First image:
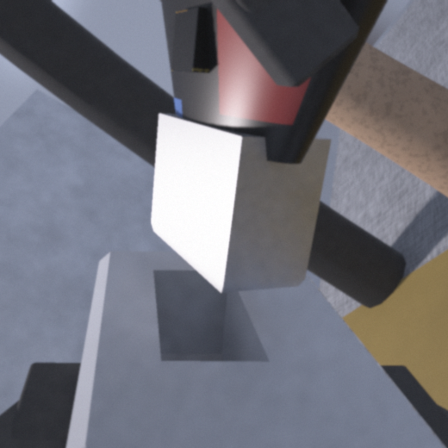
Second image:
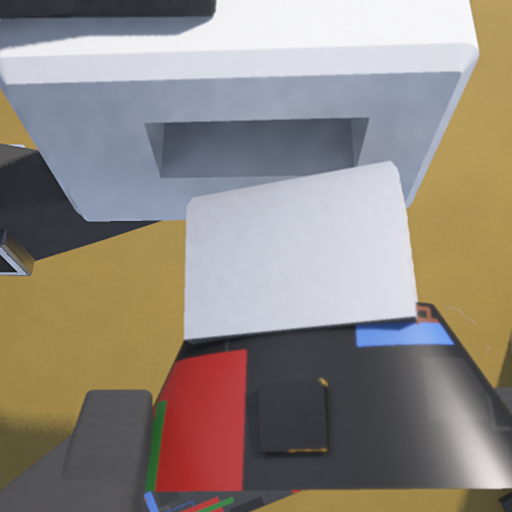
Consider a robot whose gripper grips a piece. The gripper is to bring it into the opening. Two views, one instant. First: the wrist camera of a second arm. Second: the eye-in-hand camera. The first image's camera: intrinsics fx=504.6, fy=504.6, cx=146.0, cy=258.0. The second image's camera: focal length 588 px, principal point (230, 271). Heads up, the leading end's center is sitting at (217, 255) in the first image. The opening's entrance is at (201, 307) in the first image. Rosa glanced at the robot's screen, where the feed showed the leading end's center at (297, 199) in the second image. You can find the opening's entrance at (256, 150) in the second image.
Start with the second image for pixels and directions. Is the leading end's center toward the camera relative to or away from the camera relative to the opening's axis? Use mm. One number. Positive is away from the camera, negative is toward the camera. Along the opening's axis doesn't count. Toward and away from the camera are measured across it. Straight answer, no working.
3.3

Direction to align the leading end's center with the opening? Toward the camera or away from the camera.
Toward

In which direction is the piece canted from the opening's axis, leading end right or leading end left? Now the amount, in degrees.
Left, 1°

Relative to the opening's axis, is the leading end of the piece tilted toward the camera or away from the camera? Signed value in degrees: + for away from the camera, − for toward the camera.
-2

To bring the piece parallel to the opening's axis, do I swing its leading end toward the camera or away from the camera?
Away

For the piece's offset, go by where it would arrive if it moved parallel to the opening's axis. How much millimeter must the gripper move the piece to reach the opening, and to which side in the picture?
6.1 mm to the left

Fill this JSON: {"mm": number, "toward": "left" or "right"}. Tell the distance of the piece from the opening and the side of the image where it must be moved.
{"mm": 6.1, "toward": "left"}

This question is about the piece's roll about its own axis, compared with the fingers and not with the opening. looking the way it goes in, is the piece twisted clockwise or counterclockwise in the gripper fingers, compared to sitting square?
counterclockwise

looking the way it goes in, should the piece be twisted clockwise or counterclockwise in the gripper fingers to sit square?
clockwise

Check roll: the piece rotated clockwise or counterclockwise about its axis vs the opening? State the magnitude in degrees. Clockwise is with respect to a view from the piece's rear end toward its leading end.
Counterclockwise, 17°

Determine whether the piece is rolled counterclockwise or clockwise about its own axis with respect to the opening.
Counterclockwise
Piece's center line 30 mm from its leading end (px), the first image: (239, 71)
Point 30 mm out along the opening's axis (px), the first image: (213, 123)
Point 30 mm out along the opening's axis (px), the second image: (257, 338)
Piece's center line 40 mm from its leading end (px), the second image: (312, 474)
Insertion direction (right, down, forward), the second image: [0.01, -0.92, 0.39]
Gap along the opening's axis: 7.1 mm
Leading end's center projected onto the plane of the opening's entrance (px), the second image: (295, 160)
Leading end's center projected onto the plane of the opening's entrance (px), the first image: (214, 292)

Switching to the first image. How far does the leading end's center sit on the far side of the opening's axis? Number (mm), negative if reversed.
6.6

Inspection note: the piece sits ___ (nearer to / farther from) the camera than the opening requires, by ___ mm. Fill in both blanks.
Farther from, 6.6 mm

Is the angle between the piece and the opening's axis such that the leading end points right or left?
Left

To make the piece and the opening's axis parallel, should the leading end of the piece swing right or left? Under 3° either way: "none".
none

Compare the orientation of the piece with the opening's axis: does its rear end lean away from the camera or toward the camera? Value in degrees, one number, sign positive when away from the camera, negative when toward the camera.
1

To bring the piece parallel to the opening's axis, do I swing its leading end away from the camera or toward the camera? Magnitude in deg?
Away, 1°
